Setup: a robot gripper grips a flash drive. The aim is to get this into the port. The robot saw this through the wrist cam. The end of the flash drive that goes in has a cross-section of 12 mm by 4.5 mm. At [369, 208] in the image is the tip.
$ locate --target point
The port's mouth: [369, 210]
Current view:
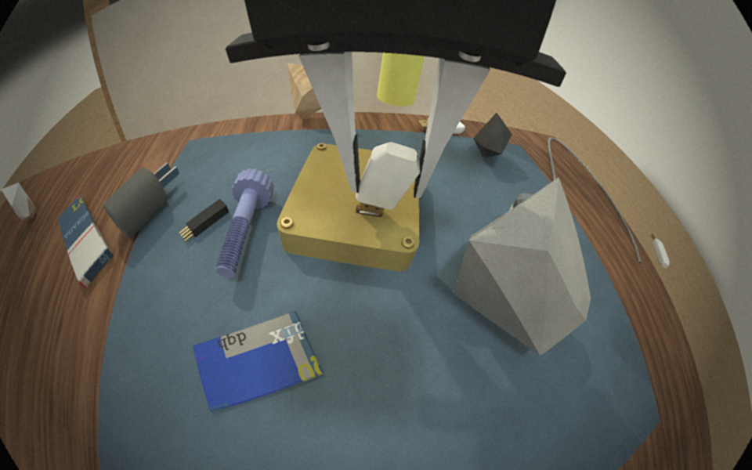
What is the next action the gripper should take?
Tilt the flash drive's upper end 10 deg left and 17 deg away from the camera, pivoting on its tip. Then push it straight in.
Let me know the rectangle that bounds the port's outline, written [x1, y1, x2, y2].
[356, 205, 381, 216]
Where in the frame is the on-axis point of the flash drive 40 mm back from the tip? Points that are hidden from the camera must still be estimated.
[395, 163]
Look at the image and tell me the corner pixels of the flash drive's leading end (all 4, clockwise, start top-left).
[359, 201], [381, 207], [380, 215], [357, 209]
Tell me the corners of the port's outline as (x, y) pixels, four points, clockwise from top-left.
[358, 205], [381, 209], [381, 216], [356, 212]
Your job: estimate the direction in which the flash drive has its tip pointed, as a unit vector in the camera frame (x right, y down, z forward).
[-0.26, 0.34, 0.91]
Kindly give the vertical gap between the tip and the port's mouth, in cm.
0.17 cm
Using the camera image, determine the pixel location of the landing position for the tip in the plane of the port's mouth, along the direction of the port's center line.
[369, 210]
